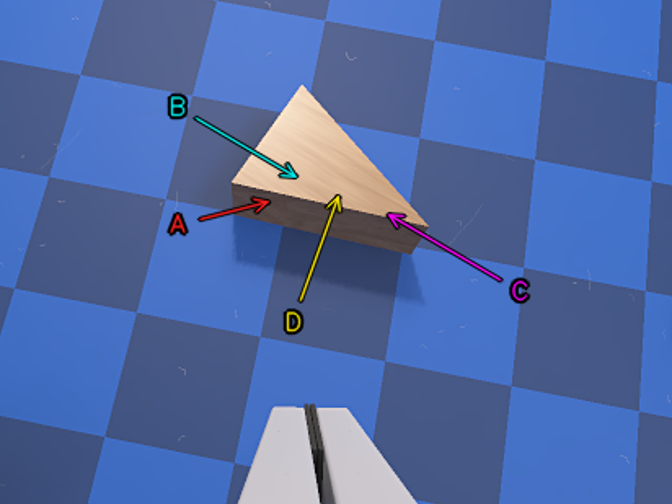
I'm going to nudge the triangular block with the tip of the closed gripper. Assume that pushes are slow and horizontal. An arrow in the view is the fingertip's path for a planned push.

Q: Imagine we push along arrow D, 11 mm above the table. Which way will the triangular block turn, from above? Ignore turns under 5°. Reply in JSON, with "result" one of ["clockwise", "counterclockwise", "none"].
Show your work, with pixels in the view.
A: The push goes from (300, 300) to (338, 197).
In the view, it goes mostly up.
The center of mass is at (316, 180). Projected to the push's height, it's at (315, 186).
The push's line passes right of the center of mass.
Pushing up, right of the center of mass, turns it counterclockwise.
Answer: {"result": "counterclockwise"}
